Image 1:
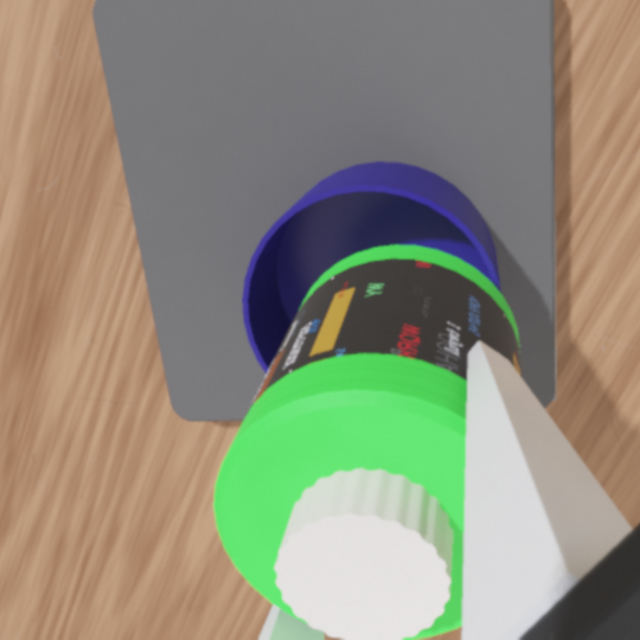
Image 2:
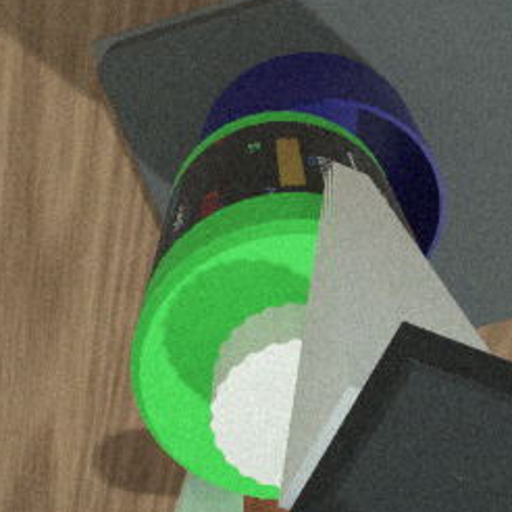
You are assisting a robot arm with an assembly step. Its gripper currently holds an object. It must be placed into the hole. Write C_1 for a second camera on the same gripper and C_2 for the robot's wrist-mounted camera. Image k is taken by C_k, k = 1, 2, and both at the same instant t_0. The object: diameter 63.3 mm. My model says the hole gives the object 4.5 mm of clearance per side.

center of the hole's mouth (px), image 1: (371, 315)
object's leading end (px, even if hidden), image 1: (406, 346)
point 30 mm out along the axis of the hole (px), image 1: (356, 357)
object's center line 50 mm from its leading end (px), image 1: (385, 456)
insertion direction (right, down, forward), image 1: [0.07, -0.34, 0.94]
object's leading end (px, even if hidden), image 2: (281, 215)
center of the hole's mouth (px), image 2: (320, 217)
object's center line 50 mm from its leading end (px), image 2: (289, 308)
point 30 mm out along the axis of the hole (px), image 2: (331, 277)
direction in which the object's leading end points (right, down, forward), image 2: [-0.07, -0.31, 0.95]
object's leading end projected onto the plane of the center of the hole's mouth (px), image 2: (280, 205)
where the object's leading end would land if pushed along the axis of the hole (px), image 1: (408, 339)
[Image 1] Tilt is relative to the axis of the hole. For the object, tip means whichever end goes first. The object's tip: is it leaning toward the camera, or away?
toward
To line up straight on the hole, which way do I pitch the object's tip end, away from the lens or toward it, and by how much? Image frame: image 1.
Away from the lens, 6.3°
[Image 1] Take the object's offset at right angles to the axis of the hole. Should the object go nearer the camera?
Yes
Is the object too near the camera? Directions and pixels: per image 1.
No
